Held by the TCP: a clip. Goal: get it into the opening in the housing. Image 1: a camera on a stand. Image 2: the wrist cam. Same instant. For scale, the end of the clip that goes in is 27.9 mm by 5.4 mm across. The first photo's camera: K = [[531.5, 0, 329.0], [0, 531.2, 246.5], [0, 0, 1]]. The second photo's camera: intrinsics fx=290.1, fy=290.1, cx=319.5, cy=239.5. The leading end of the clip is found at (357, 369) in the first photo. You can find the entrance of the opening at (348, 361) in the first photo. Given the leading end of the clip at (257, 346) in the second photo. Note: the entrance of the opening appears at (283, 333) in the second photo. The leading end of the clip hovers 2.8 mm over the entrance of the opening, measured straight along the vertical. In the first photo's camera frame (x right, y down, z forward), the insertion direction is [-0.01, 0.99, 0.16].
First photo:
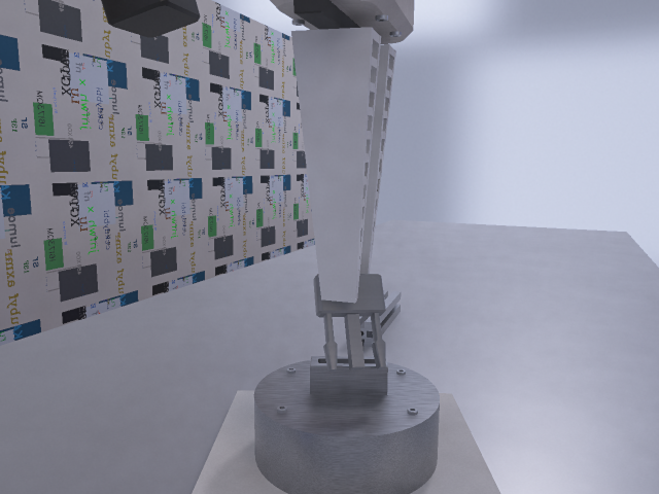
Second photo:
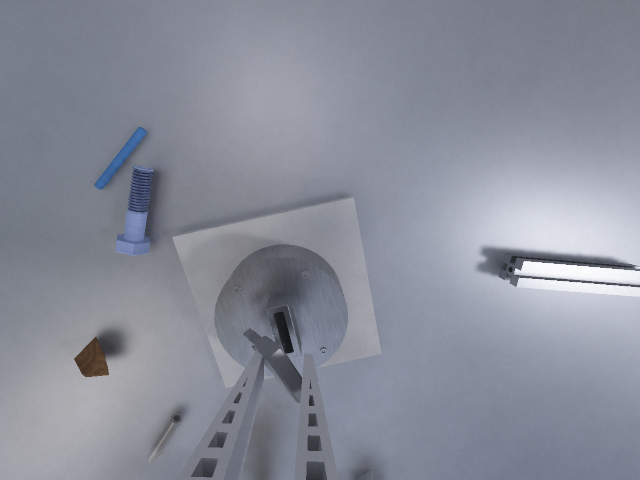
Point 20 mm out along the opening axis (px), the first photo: (349, 319)
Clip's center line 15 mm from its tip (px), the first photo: (353, 335)
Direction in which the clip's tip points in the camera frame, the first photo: [0.09, 0.92, -0.39]
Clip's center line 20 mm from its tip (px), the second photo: (270, 358)
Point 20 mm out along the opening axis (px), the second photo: (281, 354)
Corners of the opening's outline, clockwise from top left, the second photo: (273, 313), (283, 311), (294, 352), (284, 354)
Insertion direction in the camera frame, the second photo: [-0.06, -0.25, 0.97]
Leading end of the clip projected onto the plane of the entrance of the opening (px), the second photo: (258, 343)
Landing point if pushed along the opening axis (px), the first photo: (357, 375)

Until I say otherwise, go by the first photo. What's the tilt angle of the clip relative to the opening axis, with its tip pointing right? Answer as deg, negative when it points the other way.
7

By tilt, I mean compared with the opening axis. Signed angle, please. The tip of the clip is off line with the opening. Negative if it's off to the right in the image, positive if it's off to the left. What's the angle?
-7°

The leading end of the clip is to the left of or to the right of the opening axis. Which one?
Right

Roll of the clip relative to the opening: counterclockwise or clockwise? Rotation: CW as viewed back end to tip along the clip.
Counterclockwise

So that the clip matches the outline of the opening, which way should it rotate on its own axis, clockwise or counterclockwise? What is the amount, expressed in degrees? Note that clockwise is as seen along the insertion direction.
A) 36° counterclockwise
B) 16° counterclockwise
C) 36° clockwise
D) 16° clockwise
D

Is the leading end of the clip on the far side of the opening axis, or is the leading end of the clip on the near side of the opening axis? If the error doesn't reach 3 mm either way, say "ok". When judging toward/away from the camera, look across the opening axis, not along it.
Near side

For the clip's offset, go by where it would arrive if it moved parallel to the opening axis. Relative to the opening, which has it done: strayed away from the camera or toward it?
toward

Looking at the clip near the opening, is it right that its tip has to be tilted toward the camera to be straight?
No

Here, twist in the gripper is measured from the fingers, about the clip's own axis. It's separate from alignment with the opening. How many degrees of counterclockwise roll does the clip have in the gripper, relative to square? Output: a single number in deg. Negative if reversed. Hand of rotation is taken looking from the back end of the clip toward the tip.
36

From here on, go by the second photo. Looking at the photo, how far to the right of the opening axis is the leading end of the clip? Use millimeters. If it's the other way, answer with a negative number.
-14

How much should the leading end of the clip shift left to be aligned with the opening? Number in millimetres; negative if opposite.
-14
